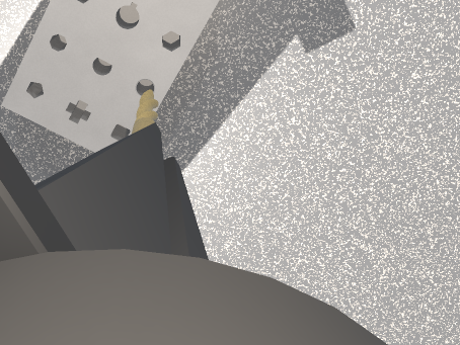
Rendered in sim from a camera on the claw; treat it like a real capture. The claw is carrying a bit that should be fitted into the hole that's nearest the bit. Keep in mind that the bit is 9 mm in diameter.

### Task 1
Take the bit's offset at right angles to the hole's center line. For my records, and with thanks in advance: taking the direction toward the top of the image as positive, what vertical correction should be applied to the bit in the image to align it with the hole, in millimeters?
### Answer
-1.5 mm
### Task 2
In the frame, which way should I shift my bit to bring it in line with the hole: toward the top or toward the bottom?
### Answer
bottom
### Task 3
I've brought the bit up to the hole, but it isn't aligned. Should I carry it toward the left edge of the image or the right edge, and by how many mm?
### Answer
The left edge, 3.0 mm
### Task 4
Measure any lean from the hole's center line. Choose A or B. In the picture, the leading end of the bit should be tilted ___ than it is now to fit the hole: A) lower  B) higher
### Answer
B
